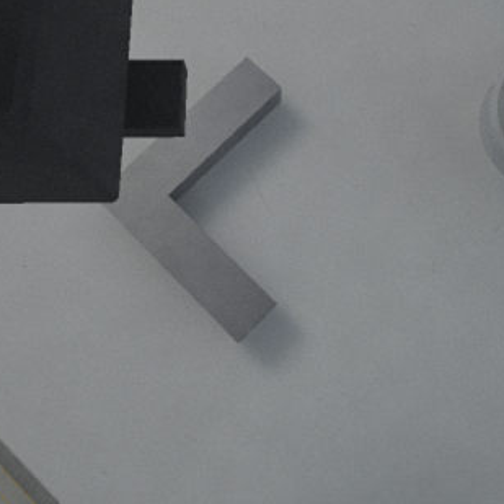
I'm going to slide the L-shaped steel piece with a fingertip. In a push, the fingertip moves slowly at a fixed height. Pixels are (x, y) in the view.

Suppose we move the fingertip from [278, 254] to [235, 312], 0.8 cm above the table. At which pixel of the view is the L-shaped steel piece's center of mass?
[197, 194]

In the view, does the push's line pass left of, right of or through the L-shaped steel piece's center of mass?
Right of it

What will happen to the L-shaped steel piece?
It slides, and turns clockwise by about 20° (seen from above).
